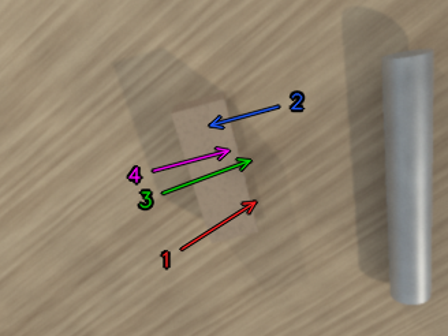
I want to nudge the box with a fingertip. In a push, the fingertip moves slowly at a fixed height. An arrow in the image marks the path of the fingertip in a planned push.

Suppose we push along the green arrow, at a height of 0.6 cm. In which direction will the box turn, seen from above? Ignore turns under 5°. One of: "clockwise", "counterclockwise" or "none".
counterclockwise
